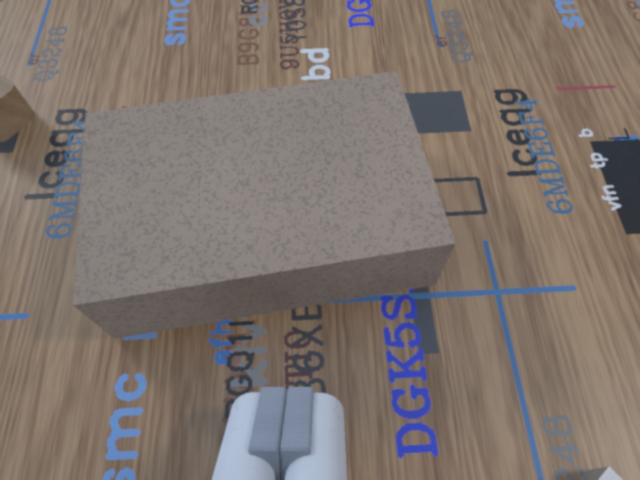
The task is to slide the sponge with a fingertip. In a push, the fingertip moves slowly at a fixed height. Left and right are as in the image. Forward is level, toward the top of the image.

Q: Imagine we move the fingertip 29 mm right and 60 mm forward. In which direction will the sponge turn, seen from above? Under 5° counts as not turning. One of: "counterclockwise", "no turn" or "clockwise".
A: counterclockwise

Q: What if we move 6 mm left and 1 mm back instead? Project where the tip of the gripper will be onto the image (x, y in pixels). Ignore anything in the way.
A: [264, 413]

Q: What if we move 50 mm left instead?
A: [91, 411]

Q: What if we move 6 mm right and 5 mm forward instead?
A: [311, 391]

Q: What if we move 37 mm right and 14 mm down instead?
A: [424, 419]

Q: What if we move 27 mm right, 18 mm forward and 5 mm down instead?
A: [388, 346]
